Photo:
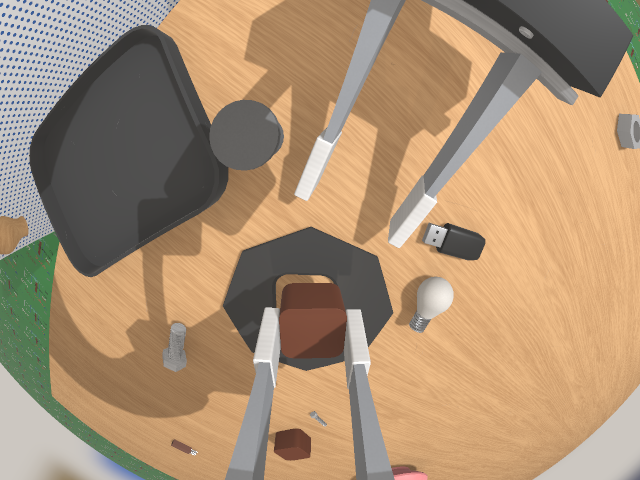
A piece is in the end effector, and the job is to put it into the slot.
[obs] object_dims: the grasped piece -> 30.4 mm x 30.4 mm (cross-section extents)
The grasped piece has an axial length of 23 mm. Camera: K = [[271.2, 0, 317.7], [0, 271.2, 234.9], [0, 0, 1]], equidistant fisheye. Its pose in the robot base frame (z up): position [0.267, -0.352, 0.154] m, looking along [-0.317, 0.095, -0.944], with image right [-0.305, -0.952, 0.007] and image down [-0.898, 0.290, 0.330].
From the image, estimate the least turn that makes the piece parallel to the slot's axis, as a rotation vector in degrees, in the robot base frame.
[-3, 1, 0]
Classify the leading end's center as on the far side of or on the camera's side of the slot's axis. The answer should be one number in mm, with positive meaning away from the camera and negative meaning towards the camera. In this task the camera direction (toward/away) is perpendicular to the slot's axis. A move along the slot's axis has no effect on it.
-11
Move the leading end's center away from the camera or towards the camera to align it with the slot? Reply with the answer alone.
Away
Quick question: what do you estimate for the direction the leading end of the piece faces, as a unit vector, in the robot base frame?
[0.01, 0.05, -1.00]
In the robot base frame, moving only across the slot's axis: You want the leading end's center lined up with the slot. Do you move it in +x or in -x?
-x
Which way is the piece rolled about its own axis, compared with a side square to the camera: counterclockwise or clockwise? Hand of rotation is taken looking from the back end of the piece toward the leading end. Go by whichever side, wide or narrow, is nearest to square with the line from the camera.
Clockwise
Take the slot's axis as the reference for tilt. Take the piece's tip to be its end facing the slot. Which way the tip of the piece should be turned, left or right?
It should be turned to the right.
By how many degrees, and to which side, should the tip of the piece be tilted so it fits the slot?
3° to the right
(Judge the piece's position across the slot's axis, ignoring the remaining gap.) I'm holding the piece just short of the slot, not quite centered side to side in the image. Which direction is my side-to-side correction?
Leftward.
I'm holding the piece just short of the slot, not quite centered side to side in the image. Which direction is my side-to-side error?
Rightward.
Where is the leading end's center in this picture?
x=311, y=307
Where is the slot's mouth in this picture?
x=304, y=301
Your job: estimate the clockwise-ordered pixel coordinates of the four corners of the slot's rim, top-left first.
x=274, y=274, x=336, y=277, x=331, y=325, x=276, y=322
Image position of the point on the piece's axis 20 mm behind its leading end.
x=312, y=330
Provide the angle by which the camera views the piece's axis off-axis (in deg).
34 degrees
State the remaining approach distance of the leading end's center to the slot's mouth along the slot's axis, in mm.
22 mm
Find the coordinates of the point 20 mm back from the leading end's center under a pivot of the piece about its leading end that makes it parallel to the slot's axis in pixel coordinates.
x=310, y=331
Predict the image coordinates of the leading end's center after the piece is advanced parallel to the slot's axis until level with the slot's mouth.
x=311, y=287
